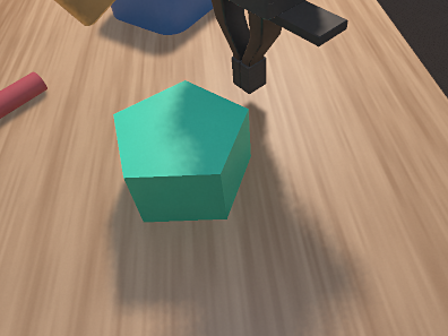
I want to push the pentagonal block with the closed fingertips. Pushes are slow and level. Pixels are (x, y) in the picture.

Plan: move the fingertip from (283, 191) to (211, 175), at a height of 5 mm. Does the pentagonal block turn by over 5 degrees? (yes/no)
no

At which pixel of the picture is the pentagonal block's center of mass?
(184, 152)
